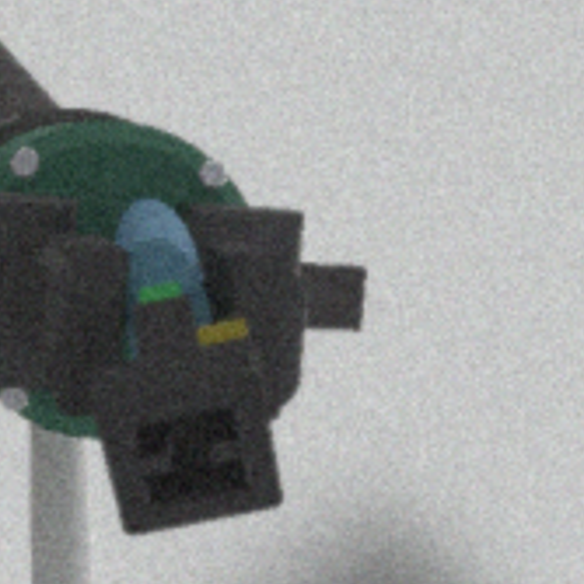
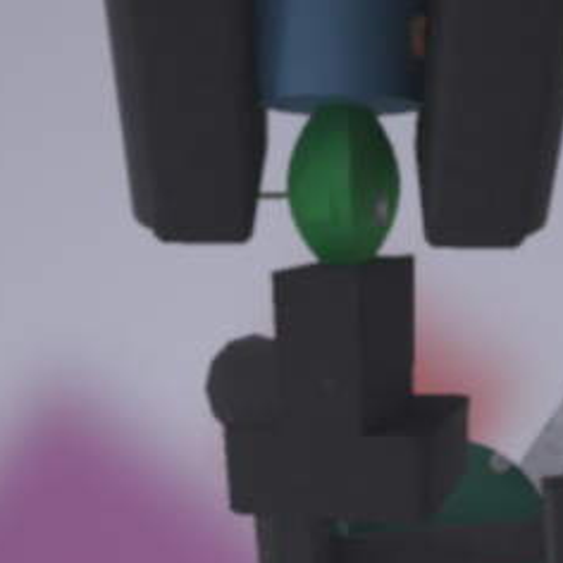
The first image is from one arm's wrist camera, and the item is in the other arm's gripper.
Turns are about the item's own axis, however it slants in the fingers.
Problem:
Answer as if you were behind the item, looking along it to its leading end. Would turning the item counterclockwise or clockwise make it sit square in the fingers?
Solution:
counterclockwise
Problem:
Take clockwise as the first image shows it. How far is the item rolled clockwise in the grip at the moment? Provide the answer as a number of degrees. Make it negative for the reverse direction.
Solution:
-18
